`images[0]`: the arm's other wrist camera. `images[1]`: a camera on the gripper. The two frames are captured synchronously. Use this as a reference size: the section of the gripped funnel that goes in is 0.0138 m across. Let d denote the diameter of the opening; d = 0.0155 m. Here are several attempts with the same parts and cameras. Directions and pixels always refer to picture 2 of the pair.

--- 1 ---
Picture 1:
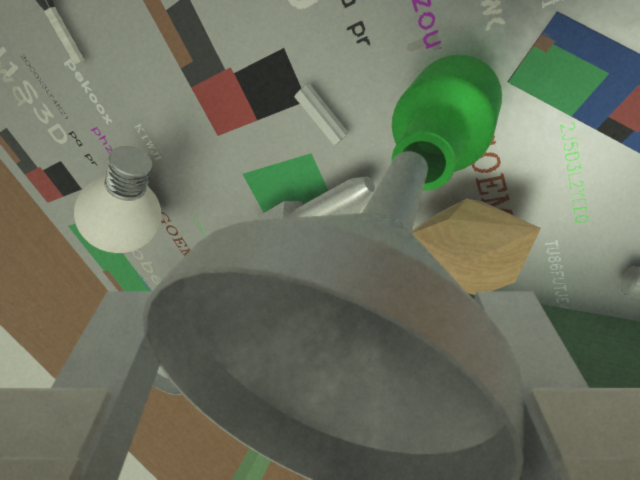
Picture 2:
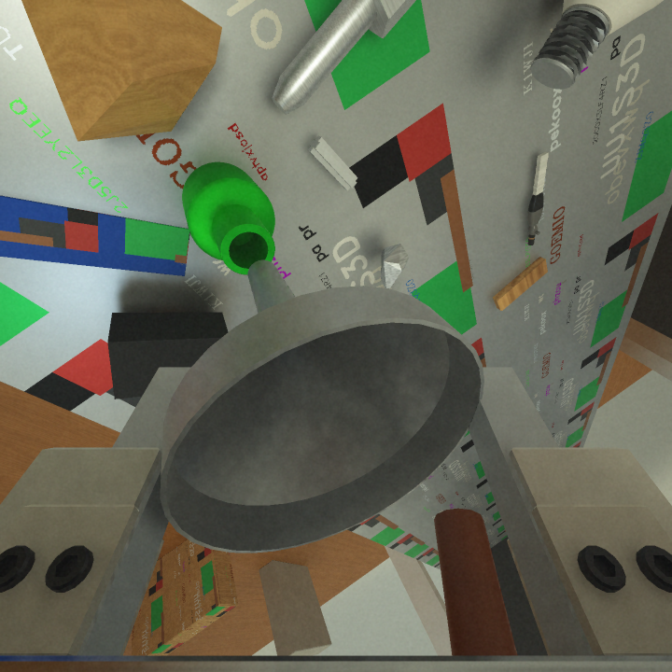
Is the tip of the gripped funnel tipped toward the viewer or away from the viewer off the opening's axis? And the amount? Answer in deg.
3° away
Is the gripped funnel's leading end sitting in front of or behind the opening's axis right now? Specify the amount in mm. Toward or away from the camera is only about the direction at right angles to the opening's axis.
4.4 mm behind
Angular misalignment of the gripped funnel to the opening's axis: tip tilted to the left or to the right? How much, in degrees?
2° right
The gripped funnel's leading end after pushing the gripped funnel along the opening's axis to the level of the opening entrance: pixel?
(254, 259)
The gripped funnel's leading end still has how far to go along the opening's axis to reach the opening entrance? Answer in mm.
12.9 mm

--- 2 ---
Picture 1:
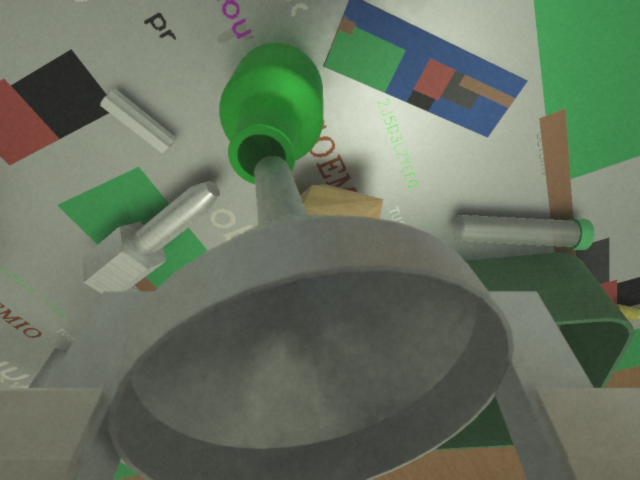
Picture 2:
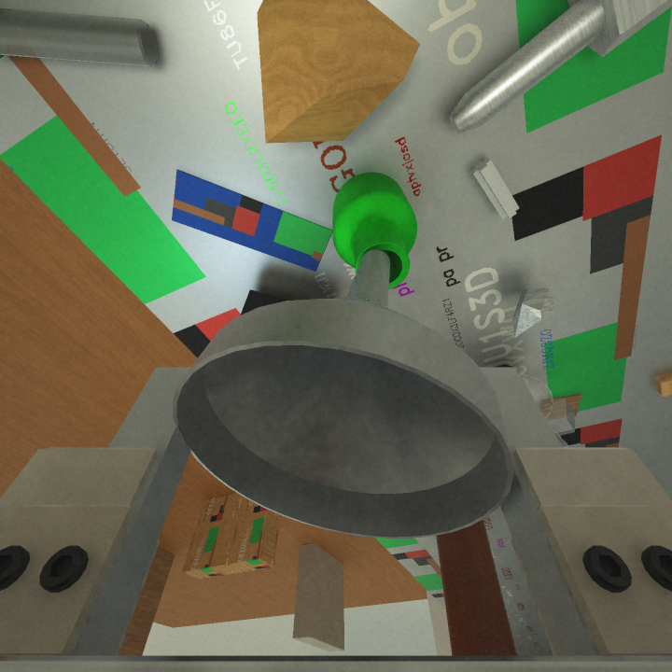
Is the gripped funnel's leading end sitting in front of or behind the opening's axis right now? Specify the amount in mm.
4.4 mm in front
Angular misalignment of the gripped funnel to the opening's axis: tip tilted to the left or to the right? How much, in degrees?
11° right
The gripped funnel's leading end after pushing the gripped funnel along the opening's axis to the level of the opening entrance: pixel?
(374, 259)
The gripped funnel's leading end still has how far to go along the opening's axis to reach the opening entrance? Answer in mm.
2.9 mm

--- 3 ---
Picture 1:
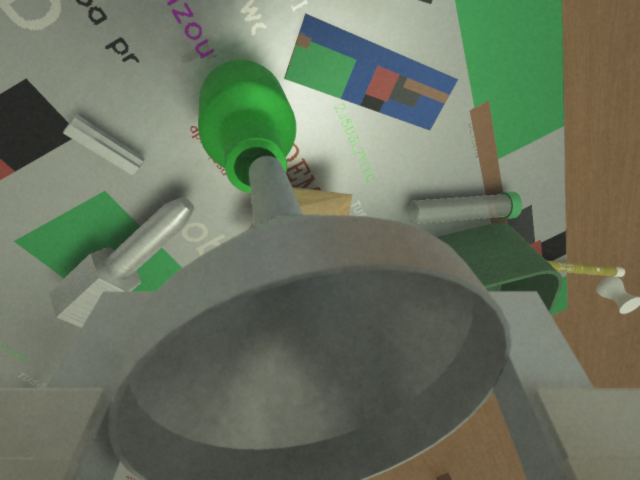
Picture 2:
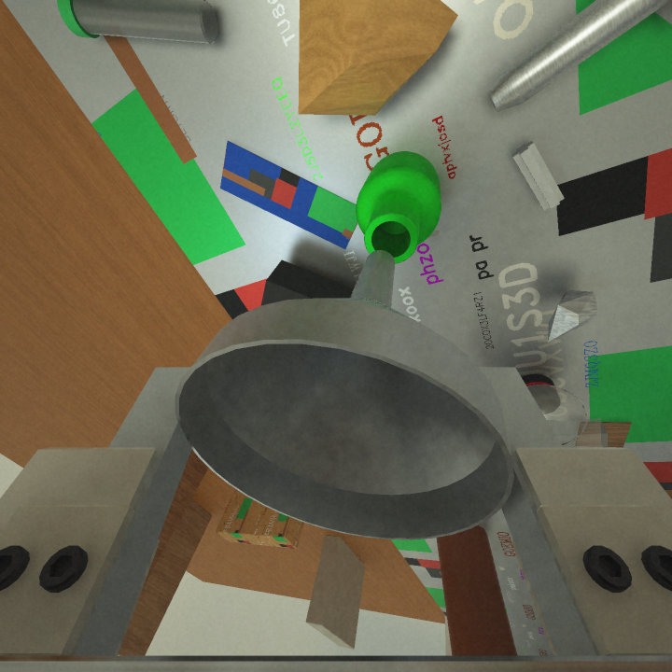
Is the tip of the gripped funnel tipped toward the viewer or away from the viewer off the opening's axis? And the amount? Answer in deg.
0°
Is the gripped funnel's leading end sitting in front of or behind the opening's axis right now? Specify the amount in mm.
4.6 mm behind
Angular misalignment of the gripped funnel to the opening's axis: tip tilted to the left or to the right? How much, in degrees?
0°
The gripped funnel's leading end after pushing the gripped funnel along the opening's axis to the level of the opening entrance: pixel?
(383, 249)
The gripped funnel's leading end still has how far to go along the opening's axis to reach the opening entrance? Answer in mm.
12.2 mm

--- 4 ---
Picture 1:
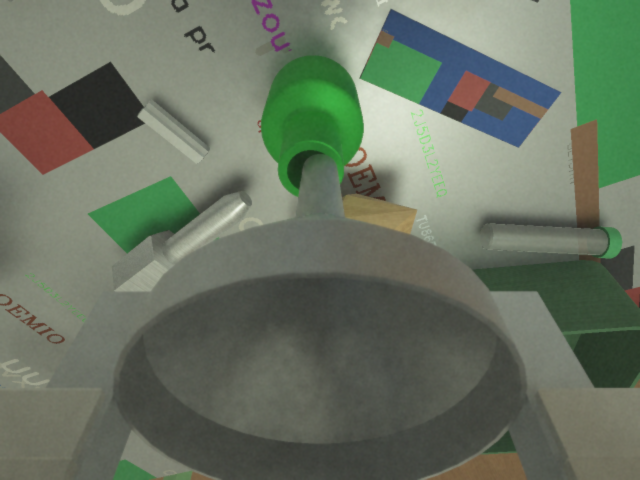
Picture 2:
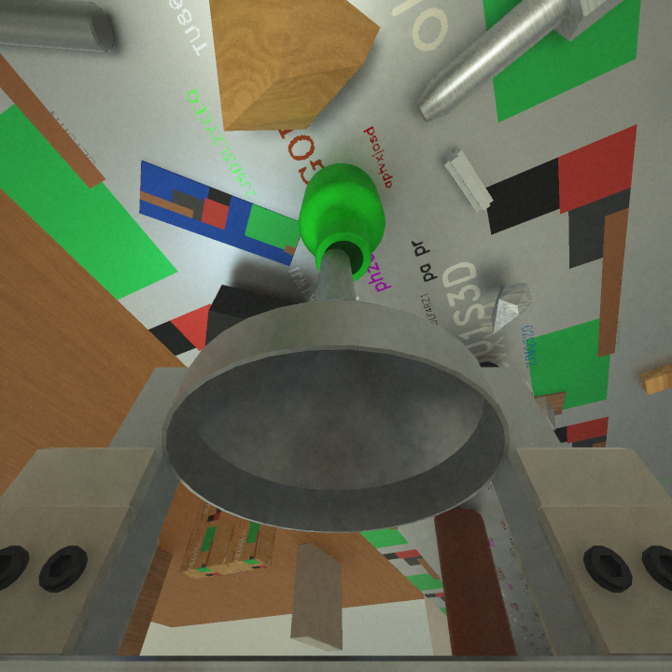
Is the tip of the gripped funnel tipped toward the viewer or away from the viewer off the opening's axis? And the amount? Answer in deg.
0°
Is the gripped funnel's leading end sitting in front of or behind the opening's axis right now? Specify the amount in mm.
0.8 mm behind
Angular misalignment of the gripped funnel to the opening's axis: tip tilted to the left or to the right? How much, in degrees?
0°
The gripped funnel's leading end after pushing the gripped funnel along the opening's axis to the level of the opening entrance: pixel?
(335, 261)
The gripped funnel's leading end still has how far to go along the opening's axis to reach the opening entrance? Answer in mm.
0.2 mm
